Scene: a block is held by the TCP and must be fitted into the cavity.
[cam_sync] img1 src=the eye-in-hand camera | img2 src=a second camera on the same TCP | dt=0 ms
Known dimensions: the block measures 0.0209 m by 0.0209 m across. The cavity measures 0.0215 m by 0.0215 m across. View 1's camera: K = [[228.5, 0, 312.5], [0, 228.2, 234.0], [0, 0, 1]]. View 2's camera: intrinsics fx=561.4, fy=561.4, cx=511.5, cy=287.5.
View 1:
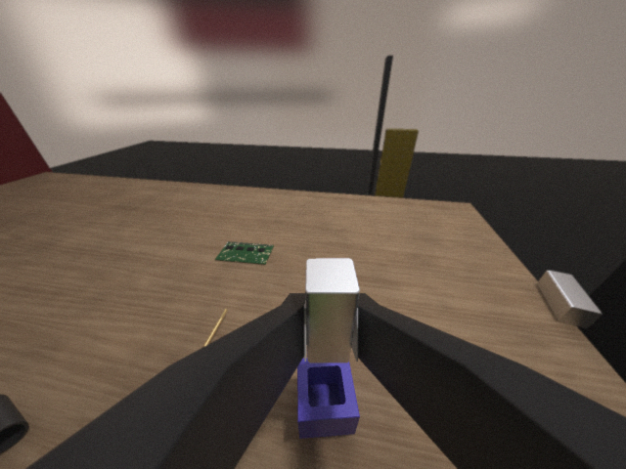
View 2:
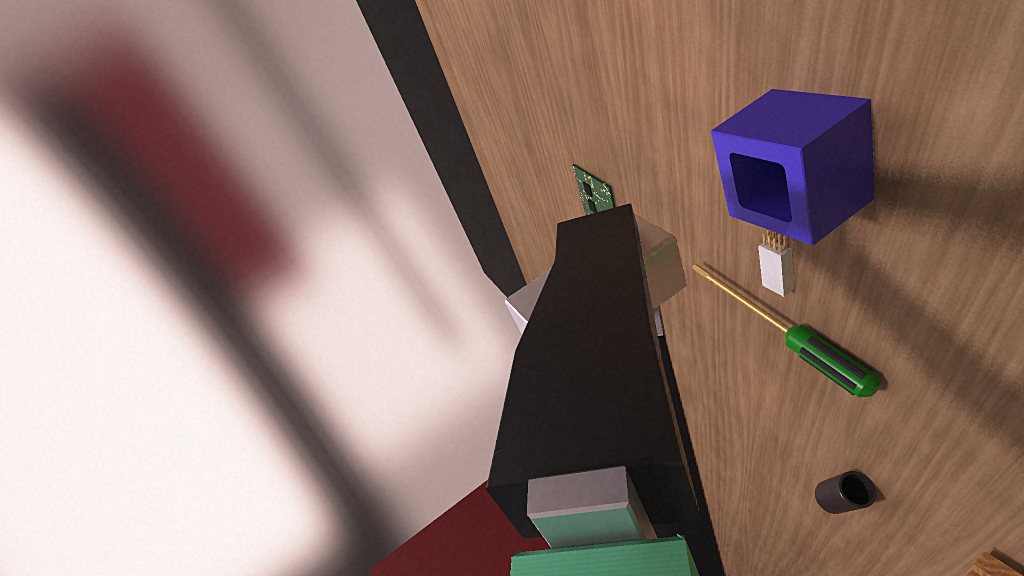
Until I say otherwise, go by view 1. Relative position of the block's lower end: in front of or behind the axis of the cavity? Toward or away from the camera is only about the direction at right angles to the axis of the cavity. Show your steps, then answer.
View 1: leading end at (327, 343), cavity at (325, 384)
View 2: leading end at (659, 249), cavity at (759, 187)
Let g be the gap along the axis, d the offset away from view 1's camera, and s the offset to the right in view 1
s ≈ -0.4 mm
In view 1 it looks 18.2 mm out along the axis: 0.39 g + 0.92 d = 18.2
In view 2 it looks 32.8 mm out along the axis: 0.82 g + 0.37 d - 0.45 s = 32.8
Solving: g = 38.2 mm, d = 3.6 mm
Final answer: Behind

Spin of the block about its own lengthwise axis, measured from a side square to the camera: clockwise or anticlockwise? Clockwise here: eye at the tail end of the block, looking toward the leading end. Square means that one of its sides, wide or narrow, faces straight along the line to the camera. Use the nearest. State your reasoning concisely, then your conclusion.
Across its leading end, its midline runs from (308, 343) to (346, 343)
Square to the camera, that would run from (308, 341) to (346, 345)
So it's rolled about 6° anticlockwise
Final answer: Anticlockwise

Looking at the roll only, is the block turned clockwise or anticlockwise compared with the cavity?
Clockwise

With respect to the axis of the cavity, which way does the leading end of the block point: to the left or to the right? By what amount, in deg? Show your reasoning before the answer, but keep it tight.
Leading end at (327, 343)
30 mm back along its center line: (329, 304)
If it were straight, that would be at (329, 306)
The difference has a component of 0.4 px to the left
At about 2.21 px/mm, that's 0.4 / 2.21 = 0.2 mm
Its tail end leans asin(0.2 / 30) = 0° that way
Final answer: 0°

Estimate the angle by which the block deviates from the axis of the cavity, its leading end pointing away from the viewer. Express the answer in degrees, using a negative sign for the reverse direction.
-1
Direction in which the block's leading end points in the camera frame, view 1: [0.00, 0.84, 0.54]
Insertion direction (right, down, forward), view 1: [0.00, 0.83, 0.56]
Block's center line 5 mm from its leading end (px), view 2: (647, 257)
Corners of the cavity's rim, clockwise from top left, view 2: (728, 151), (784, 164), (792, 224), (739, 206)
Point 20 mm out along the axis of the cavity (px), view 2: (712, 221)
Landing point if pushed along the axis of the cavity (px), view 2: (750, 183)
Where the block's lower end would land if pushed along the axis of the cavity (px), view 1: (325, 378)
